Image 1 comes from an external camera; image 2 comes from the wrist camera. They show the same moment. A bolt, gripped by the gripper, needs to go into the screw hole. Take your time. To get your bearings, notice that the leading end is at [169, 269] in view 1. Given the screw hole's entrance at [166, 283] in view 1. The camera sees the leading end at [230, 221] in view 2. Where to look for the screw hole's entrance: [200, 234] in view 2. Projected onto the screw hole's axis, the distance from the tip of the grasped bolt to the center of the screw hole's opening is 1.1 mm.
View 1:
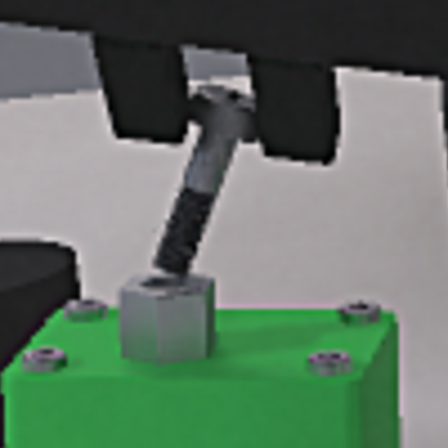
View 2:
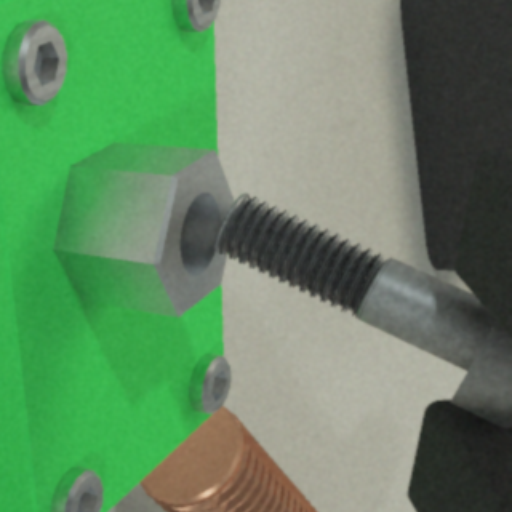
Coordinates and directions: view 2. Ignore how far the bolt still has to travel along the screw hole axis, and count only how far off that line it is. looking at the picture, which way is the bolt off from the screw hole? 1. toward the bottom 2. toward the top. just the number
2

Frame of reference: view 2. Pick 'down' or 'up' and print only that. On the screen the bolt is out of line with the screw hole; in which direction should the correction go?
down

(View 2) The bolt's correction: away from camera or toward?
Toward the camera.

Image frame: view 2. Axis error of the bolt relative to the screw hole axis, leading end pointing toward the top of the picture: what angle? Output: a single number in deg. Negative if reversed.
18

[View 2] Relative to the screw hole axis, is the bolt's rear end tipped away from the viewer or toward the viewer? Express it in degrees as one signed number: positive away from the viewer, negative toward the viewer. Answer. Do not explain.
12

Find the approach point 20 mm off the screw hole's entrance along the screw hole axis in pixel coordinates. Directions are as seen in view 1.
[161, 152]

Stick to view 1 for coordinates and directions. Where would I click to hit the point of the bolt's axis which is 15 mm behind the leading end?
[203, 178]

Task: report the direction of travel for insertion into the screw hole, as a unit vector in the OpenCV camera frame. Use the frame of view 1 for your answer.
[0.00, 0.98, 0.19]

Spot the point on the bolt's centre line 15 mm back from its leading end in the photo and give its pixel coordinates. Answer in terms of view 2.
[391, 296]

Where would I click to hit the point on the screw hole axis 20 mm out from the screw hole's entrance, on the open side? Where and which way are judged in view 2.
[437, 264]

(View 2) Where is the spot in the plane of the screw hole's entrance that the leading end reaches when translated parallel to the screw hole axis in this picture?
[218, 220]

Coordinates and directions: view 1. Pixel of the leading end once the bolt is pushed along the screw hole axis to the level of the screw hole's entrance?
[170, 277]
